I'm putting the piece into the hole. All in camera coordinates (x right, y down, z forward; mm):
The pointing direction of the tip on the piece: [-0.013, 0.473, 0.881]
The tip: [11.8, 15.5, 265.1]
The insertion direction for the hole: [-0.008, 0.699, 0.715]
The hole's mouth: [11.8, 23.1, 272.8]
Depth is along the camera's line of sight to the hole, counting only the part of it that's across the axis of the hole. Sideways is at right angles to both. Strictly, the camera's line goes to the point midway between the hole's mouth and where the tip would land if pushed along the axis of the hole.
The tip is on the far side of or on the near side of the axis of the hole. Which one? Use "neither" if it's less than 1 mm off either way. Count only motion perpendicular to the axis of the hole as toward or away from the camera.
neither
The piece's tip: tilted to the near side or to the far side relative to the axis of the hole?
far side
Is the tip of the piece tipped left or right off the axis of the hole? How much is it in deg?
1° left
